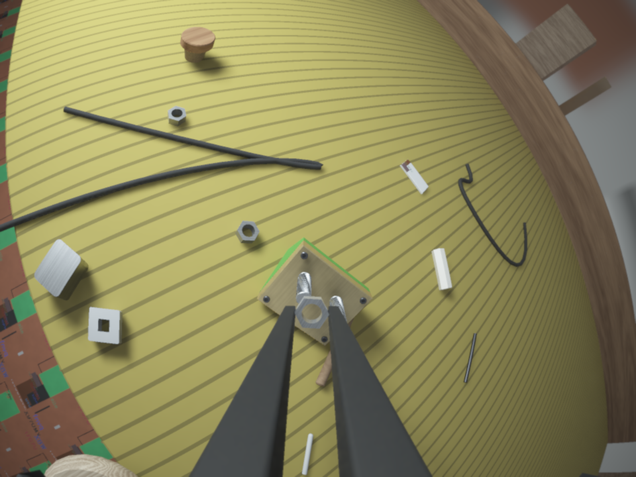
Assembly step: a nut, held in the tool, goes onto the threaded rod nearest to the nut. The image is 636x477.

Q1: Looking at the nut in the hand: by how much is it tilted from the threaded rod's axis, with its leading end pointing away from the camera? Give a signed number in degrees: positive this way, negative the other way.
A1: 18
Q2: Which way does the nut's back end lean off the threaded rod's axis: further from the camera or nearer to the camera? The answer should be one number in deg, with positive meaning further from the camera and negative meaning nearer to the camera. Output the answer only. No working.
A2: -18
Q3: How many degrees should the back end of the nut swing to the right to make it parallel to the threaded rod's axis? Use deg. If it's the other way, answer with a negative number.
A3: 1
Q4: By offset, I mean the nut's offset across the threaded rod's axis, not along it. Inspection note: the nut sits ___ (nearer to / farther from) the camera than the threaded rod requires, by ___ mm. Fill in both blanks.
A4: Nearer to, 2.8 mm
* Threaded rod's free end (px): (303, 299)
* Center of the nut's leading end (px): (311, 310)
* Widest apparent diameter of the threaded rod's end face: 15 px
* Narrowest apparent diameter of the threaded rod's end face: 14 px
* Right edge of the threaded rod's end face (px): (311, 299)
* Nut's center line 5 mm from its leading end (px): (311, 312)
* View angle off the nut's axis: 12°
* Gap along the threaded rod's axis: 18.9 mm
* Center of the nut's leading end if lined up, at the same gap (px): (302, 314)
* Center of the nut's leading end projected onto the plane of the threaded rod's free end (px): (311, 295)
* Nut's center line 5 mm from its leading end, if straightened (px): (311, 314)
